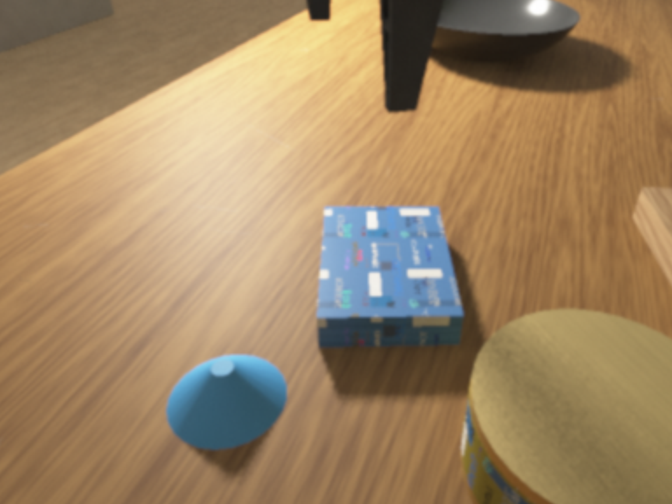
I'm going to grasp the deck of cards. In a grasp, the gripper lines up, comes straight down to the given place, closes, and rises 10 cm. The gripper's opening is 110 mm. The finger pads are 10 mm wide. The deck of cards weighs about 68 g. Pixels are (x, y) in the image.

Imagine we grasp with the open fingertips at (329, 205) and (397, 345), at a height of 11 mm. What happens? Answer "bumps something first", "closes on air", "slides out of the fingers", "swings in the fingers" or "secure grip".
secure grip
